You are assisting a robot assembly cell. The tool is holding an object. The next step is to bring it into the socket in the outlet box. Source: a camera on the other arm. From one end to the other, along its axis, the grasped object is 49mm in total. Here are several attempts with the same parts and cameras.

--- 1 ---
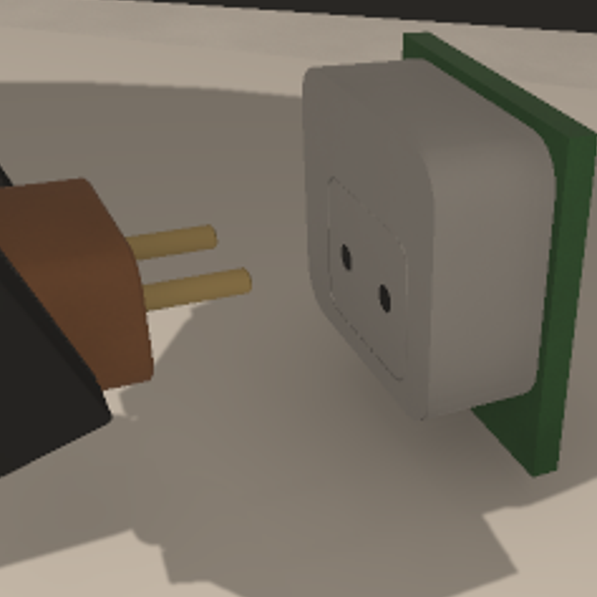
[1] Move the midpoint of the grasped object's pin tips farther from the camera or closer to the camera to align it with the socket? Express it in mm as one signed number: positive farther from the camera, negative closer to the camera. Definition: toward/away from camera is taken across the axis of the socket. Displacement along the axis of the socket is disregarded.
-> +12.7
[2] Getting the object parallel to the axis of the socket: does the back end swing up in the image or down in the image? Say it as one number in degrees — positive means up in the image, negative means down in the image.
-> 0
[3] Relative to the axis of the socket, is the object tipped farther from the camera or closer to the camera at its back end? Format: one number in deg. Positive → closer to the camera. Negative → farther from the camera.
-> 0
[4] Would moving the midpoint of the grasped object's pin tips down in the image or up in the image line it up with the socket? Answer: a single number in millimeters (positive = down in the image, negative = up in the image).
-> +8.0
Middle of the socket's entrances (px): (365, 277)

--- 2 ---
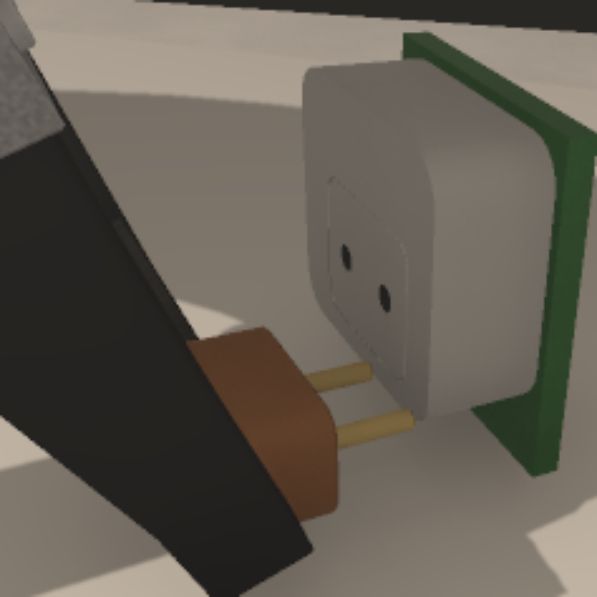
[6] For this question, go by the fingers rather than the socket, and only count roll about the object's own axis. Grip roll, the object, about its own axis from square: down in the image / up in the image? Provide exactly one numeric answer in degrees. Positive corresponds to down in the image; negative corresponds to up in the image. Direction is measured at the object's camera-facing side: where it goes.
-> -6
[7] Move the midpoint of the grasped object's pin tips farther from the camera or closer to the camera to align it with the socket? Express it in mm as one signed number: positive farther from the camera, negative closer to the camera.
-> +3.3
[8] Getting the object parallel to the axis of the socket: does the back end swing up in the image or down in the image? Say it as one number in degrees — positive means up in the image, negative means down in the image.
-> 0
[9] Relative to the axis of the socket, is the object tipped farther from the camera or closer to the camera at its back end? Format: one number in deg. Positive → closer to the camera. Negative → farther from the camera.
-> +1
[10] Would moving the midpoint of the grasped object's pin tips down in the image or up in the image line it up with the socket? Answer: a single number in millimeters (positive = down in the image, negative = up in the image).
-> -23.6
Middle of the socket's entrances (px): (365, 277)

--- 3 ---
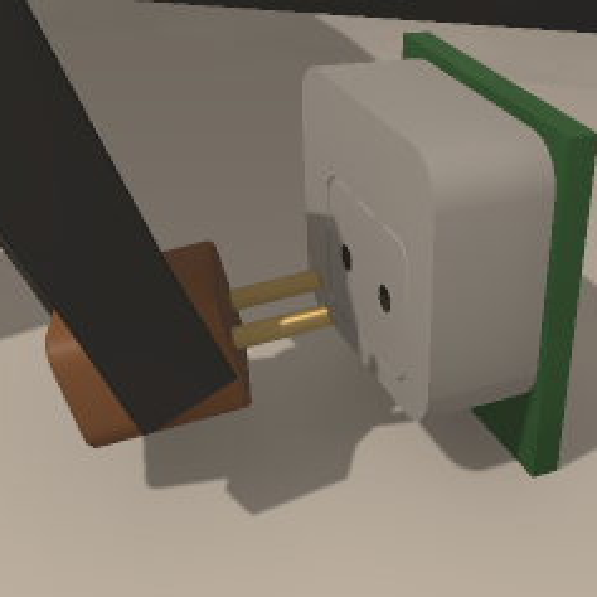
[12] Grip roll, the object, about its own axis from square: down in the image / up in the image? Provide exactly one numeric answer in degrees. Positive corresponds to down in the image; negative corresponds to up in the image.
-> +11
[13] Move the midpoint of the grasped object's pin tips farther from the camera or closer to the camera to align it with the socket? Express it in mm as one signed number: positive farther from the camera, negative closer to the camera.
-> -2.9
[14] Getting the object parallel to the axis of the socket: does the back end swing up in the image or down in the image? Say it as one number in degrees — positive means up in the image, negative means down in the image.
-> +4
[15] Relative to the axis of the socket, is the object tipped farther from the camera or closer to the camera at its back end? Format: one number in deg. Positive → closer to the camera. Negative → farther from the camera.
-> -19
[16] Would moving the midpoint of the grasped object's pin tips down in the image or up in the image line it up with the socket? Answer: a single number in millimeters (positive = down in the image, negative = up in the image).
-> -2.0
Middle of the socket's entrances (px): (365, 277)

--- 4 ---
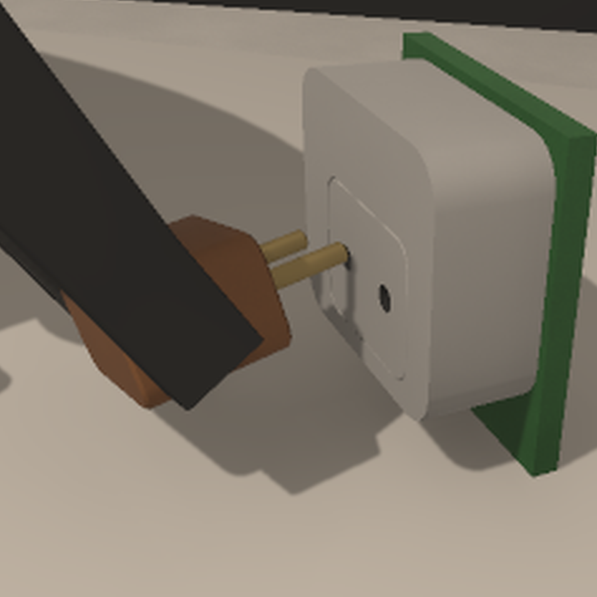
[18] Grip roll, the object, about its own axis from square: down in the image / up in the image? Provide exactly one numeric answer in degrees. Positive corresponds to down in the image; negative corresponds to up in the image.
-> 0
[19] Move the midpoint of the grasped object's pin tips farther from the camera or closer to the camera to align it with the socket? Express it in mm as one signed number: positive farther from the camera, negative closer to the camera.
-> -13.1
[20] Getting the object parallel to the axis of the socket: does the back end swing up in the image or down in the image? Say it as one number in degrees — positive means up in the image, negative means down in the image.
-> +12
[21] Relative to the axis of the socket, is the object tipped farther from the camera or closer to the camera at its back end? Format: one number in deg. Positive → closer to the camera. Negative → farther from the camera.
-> +2
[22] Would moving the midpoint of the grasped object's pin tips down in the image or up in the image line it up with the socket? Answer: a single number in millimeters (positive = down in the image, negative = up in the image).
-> +8.1
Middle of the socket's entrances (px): (365, 277)

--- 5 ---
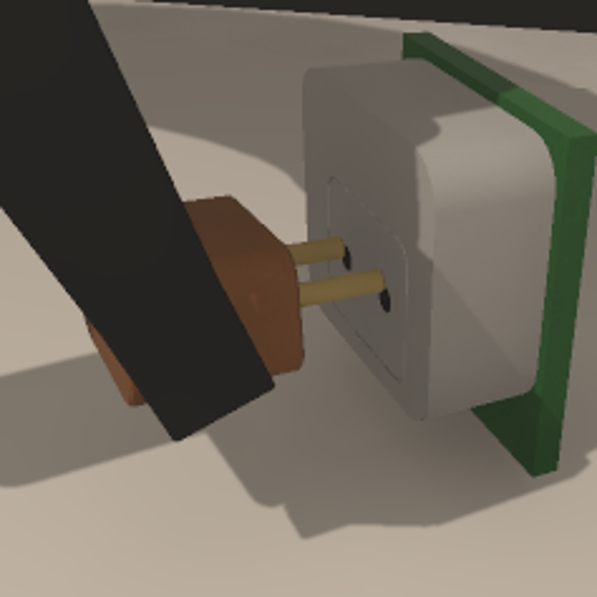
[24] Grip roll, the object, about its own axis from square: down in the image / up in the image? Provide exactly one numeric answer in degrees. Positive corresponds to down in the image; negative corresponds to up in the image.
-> -5
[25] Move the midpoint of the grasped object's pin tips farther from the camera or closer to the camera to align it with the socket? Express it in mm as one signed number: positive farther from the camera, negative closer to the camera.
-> +7.0
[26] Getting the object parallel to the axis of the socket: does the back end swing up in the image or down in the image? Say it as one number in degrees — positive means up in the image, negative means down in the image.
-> 0
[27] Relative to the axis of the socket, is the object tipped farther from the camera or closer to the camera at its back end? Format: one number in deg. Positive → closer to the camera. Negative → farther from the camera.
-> 0
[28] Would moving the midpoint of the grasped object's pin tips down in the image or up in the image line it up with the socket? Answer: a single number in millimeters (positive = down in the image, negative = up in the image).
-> +3.0
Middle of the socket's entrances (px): (365, 277)

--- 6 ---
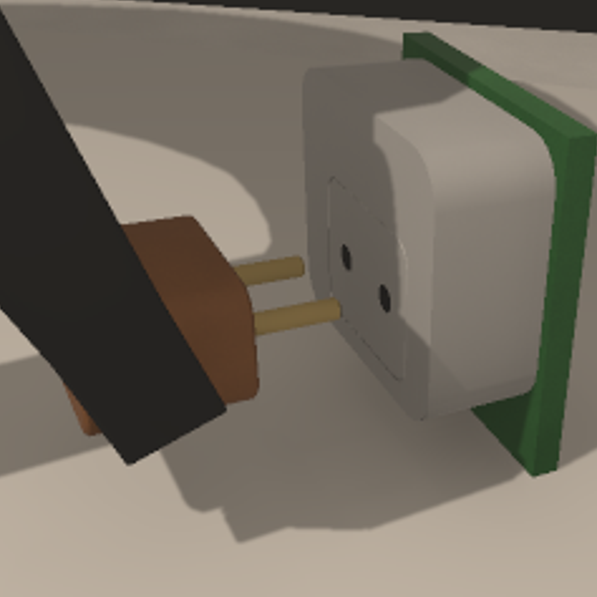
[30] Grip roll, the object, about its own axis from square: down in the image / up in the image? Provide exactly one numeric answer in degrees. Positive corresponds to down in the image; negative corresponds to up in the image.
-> 0
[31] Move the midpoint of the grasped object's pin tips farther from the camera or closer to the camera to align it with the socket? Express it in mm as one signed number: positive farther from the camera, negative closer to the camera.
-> 0.0
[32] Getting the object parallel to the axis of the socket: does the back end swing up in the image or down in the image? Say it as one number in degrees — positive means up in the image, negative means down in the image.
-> 0
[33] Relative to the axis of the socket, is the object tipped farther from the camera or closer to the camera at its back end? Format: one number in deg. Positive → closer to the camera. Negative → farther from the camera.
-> 0
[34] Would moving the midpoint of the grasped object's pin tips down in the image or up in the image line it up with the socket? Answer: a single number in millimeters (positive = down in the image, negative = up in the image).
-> 0.0
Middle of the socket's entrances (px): (365, 277)

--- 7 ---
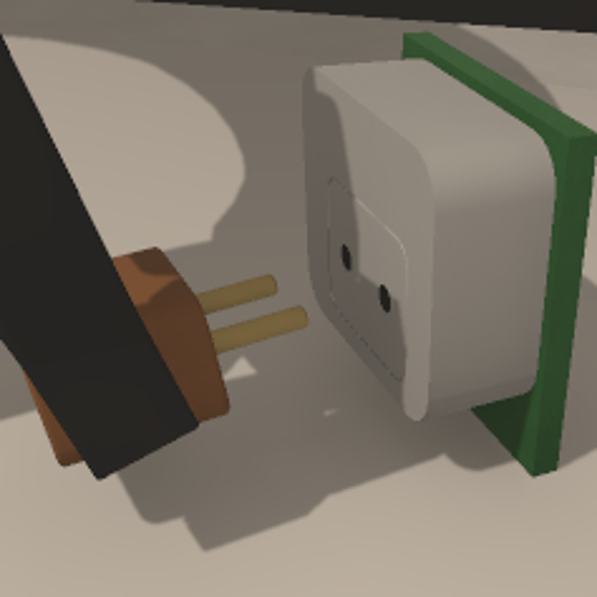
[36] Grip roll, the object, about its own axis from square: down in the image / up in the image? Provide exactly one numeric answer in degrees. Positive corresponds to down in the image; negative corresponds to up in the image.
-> 0
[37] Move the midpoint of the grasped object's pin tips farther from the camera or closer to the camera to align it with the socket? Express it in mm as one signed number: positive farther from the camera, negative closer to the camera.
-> -2.5
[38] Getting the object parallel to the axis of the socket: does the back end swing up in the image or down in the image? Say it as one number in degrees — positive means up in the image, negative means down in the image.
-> +5
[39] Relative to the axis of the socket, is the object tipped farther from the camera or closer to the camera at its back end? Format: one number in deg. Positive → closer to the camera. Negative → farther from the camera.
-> -4
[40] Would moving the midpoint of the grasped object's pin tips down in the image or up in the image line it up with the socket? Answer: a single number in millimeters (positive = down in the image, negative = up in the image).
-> -1.4
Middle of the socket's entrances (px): (365, 277)

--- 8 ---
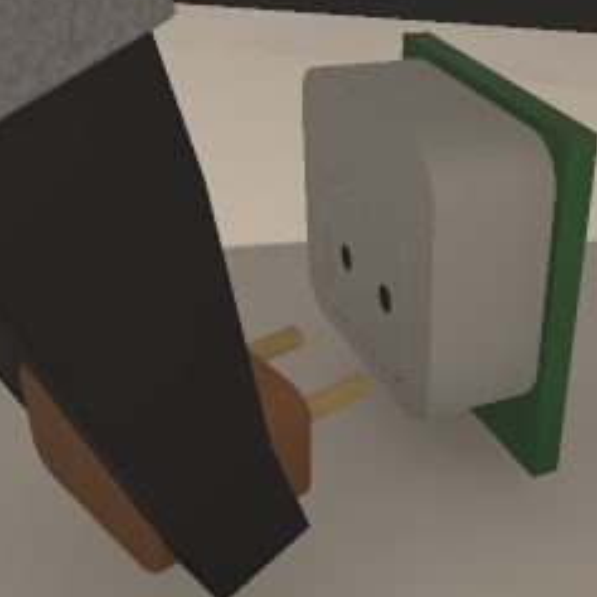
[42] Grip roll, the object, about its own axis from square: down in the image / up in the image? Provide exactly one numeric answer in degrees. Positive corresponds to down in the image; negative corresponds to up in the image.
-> 0
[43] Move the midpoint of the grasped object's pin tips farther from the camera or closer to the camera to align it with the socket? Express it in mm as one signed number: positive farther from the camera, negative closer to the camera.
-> +9.5
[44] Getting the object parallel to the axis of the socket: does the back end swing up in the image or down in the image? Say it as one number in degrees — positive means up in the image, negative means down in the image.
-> +10
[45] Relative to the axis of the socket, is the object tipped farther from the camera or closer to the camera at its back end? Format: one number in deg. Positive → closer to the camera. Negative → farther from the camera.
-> +14
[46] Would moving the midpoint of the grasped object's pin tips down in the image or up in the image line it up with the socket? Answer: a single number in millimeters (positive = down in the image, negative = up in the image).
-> -13.9
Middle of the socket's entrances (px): (365, 277)
